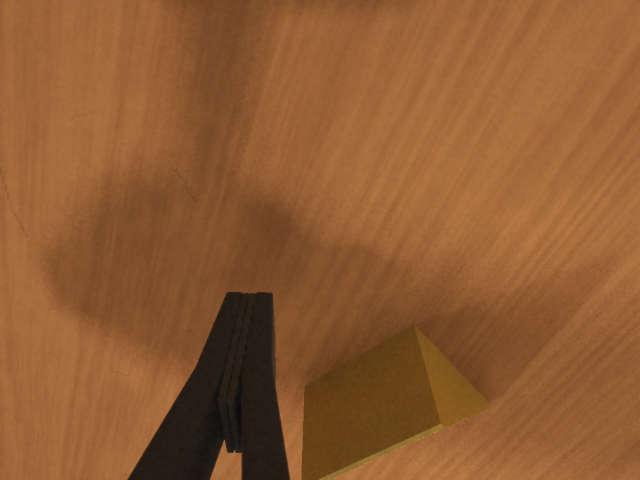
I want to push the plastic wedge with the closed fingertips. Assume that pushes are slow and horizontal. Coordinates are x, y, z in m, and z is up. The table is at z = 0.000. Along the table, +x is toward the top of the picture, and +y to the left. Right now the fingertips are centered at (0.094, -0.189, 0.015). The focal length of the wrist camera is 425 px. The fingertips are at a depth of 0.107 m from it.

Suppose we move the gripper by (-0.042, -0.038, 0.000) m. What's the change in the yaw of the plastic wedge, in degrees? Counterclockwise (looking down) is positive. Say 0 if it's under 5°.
0

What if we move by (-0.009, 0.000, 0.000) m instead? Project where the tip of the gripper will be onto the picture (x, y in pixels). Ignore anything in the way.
(254, 344)
